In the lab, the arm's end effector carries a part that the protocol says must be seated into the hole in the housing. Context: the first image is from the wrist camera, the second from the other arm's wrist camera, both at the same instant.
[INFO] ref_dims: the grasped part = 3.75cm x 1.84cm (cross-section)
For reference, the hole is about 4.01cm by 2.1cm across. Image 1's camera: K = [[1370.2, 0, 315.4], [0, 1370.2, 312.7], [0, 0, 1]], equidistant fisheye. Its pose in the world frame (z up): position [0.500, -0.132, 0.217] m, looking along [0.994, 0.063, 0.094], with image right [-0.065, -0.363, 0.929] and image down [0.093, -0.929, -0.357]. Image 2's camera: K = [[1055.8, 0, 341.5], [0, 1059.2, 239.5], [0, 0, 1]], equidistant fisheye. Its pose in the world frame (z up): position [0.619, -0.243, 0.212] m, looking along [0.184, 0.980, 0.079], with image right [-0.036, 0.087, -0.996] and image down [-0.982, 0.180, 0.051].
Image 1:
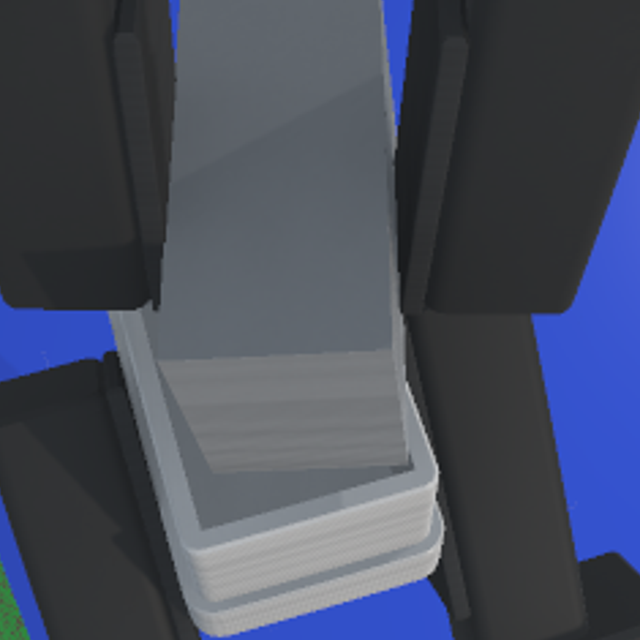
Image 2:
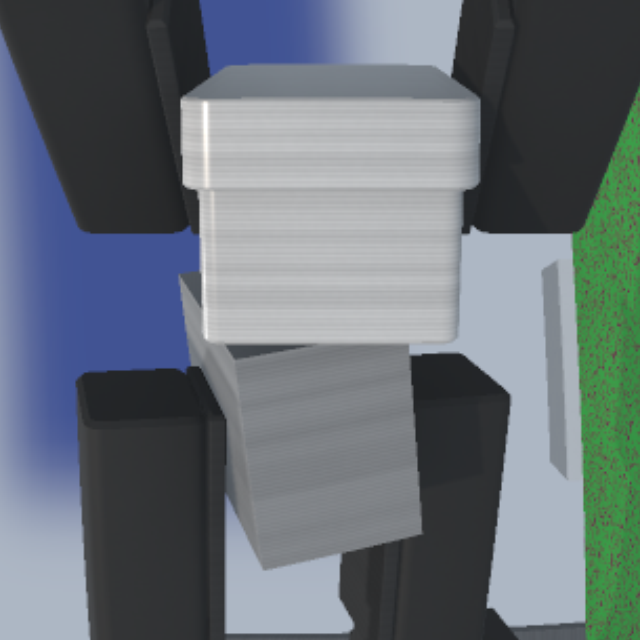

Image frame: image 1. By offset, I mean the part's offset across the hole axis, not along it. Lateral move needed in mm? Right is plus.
-6.0 mm
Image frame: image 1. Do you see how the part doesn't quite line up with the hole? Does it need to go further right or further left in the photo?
It needs to go further left.
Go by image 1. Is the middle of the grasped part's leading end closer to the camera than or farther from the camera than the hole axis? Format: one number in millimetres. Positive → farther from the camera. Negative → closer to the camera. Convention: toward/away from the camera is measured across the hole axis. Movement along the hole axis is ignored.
1.7
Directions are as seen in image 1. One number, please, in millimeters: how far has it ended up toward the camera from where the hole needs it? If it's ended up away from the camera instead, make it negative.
-1.7 mm
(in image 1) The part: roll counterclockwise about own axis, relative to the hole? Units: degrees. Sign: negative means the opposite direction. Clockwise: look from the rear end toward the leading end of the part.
-17
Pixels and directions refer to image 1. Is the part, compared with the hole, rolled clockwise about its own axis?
Yes
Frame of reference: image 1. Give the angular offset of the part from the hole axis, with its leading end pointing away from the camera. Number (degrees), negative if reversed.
1
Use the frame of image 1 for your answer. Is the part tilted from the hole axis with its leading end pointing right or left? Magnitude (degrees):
Right, 5°
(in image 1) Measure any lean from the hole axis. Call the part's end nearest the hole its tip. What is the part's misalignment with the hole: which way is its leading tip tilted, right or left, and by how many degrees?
Right, 5 degrees
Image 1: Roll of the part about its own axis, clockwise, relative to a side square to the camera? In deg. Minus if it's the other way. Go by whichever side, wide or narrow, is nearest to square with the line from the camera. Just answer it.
12
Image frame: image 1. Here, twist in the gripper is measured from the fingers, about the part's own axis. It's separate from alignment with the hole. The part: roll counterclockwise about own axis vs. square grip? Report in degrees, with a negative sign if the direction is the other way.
0
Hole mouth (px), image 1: (251, 320)
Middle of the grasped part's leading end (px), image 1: (309, 291)
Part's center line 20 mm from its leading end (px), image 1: (283, 182)
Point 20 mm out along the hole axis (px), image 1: (237, 211)
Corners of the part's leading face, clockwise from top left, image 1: (223, 142), (396, 130), (408, 464), (212, 472)
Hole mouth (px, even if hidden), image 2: (330, 283)
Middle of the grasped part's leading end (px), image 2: (278, 297)
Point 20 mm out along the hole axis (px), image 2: (331, 440)
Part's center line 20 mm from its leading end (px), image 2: (296, 451)
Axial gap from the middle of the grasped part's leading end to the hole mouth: 1.8 mm
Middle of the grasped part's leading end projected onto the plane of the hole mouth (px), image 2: (278, 282)
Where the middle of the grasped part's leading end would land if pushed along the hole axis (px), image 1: (310, 300)
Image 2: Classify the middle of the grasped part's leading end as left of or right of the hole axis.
Left
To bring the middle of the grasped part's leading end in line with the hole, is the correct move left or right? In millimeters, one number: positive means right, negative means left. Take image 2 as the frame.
6.2
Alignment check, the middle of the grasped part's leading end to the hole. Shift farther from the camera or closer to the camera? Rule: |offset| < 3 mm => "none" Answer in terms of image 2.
none
